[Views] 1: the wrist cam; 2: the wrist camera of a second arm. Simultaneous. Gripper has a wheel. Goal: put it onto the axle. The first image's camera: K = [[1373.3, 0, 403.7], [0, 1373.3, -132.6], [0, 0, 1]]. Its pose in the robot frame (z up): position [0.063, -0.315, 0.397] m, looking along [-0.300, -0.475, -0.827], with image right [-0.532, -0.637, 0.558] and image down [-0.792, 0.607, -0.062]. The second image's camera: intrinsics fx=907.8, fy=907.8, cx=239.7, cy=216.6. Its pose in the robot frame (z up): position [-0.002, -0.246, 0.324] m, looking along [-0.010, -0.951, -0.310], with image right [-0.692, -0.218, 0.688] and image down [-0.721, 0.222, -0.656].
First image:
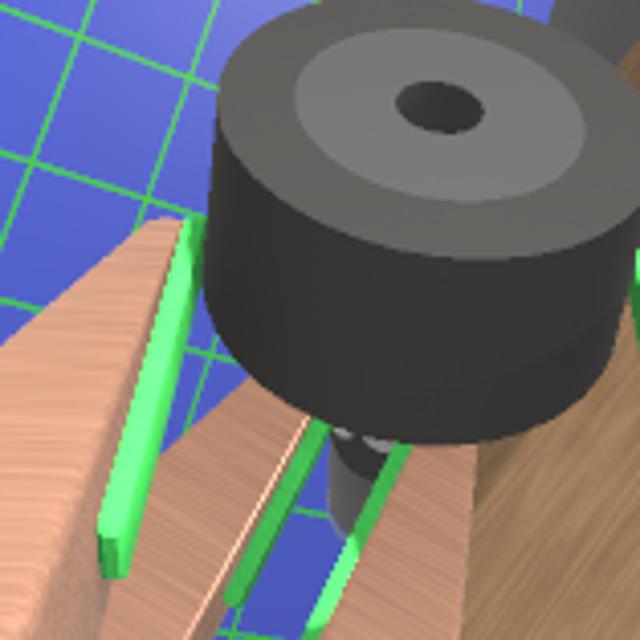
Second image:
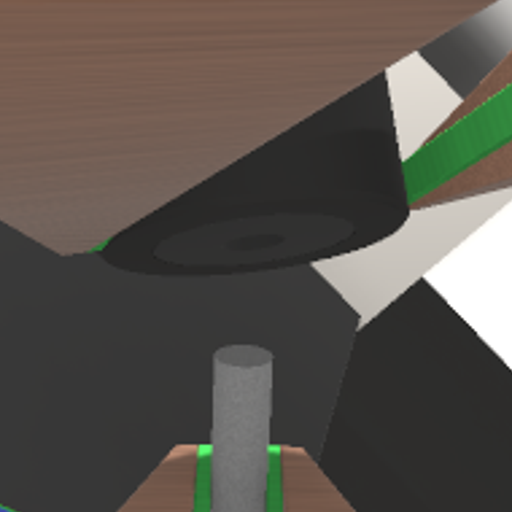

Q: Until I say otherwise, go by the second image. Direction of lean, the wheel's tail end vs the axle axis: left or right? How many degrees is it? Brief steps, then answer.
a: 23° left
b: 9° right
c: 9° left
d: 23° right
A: Leading end at [254, 242]
10 mm back along its center line: [244, 166]
If it were straight, that would be at [257, 163]
The difference has a component of 12.7 px left
At about 8.07 px/mm, that's 12.7 / 8.07 = 1.6 mm
Its tail end leans asin(1.6 / 10) = 9° that way, so its leading end points right
Answer: c

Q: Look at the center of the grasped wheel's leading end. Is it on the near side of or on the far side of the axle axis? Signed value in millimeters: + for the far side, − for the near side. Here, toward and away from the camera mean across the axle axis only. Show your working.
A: The second image: leading end at [254, 242], axle at [243, 355]
The first image: leading end at [410, 284], axle at [402, 320]
Let g be the gap along the axis, d the offset away from the second image's camera, and s the offset to the right in the second image
s ≈ 0.8 mm
In the second image it looks 13.9 mm out along the axis: 0.93 g + 0.38 d = 13.9
In the first image it looks 3.3 mm out along the axis: 0.3 g + 0.9 d - 0.32 s = 3.3
Solving: g = 15.4 mm, d = -1.2 mm
Answer: -1.2

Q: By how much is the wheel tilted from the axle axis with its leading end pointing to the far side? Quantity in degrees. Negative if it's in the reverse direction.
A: -28
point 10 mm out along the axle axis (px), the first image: [407, 288]
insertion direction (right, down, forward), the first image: [-0.05, 0.58, 0.81]
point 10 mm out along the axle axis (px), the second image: [246, 281]
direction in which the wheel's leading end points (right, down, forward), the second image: [0.12, 0.96, -0.25]
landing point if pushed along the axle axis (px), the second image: [249, 360]
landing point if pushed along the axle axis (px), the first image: [402, 335]
